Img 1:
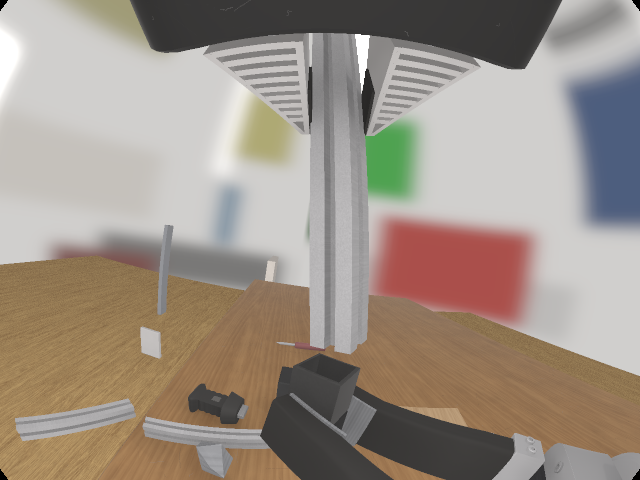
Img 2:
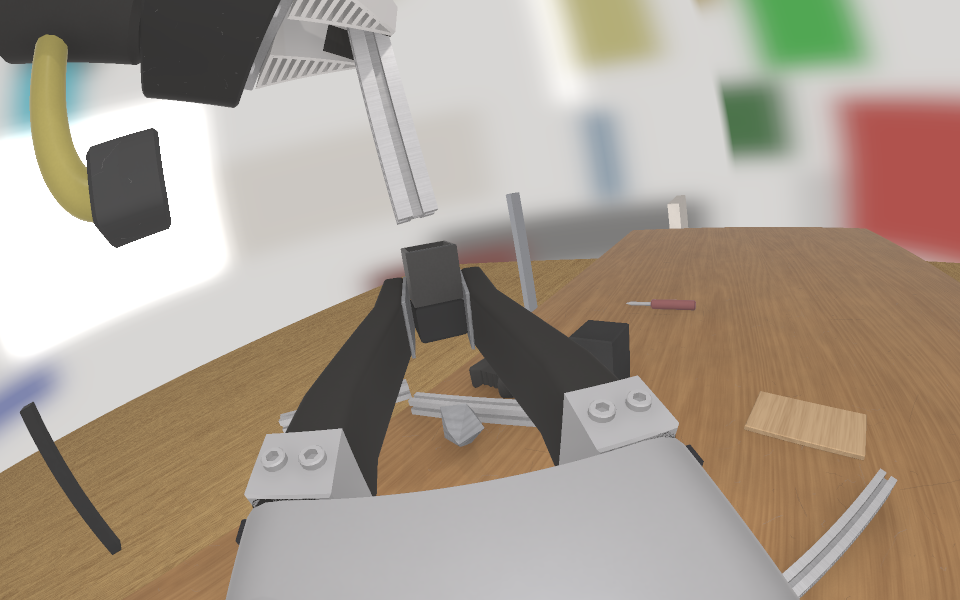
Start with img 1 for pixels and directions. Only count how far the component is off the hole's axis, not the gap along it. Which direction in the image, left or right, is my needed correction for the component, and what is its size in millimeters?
Left, 1.9 mm
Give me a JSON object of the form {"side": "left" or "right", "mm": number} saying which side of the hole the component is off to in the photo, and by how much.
{"side": "right", "mm": 1.9}
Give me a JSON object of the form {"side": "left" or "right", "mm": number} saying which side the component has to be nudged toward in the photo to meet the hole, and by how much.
{"side": "left", "mm": 1.9}
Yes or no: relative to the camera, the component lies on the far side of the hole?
No
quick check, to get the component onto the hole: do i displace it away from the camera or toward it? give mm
away from the camera, 3.5 mm
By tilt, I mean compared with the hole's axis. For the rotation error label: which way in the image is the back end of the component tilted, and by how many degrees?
Left, 11°
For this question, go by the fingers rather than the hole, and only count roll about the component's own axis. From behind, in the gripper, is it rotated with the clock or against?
with
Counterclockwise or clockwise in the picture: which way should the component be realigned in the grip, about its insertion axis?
counterclockwise
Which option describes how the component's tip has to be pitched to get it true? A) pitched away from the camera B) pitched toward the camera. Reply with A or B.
B
